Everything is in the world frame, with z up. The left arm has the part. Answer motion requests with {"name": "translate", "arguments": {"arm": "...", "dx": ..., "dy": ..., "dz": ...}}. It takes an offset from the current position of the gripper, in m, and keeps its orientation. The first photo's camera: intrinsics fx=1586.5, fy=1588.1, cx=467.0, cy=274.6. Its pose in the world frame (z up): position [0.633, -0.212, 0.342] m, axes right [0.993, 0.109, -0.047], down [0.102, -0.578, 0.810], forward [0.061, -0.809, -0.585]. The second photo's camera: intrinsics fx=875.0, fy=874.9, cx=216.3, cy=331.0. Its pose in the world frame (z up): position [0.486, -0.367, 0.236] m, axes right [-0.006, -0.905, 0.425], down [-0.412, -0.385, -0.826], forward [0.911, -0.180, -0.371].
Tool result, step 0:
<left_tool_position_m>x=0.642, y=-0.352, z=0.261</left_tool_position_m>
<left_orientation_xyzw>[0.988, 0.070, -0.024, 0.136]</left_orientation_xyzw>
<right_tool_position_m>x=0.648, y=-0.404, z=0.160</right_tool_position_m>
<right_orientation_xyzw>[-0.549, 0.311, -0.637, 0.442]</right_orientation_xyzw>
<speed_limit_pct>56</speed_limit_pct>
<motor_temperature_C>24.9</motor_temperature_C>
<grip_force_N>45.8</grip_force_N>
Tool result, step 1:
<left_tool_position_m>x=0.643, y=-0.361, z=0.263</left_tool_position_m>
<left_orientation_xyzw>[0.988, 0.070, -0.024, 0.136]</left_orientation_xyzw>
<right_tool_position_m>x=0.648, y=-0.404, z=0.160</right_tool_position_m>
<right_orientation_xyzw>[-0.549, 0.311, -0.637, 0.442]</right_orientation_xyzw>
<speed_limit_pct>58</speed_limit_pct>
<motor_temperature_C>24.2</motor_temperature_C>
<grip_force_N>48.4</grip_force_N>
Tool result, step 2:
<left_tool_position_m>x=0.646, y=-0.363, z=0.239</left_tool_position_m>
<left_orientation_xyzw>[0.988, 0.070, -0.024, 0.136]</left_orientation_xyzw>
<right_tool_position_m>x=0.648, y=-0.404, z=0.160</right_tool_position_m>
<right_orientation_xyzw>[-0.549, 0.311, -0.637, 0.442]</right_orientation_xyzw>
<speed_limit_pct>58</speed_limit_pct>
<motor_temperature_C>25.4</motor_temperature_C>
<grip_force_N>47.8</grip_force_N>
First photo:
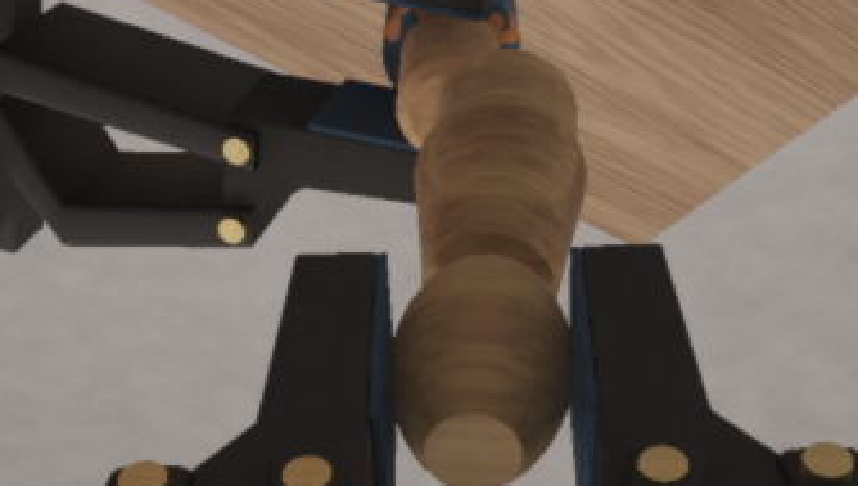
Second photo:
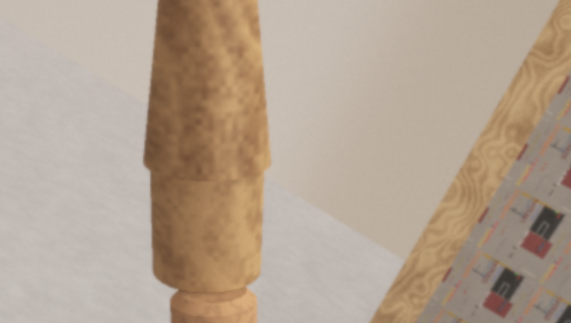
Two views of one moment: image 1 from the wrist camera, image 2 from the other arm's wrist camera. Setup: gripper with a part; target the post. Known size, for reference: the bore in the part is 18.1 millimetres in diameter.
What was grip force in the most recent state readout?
47.8 N
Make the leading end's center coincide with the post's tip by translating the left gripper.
{"name": "translate", "arguments": {"arm": "left", "dx": -0.008, "dy": -0.002, "dz": 0.000}}
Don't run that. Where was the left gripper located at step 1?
x=0.643, y=-0.361, z=0.263
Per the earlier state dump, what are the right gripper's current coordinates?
x=0.648, y=-0.404, z=0.160
